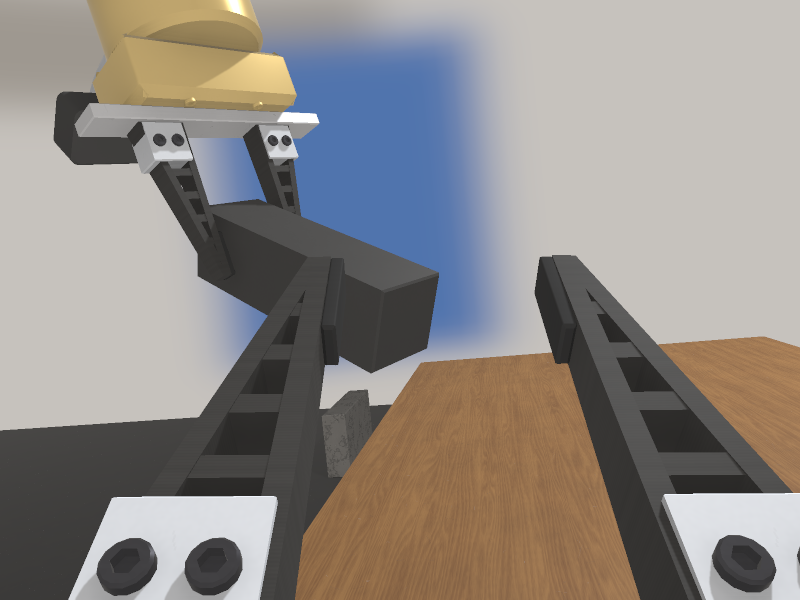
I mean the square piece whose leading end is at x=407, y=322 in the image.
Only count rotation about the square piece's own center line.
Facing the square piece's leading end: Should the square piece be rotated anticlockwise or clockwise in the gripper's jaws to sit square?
Clockwise
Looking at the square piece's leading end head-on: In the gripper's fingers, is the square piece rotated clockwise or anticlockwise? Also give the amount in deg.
Anticlockwise, 2°
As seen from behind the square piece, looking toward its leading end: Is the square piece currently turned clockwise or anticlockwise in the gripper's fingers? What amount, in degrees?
Clockwise, 2°
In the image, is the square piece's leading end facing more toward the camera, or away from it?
Toward
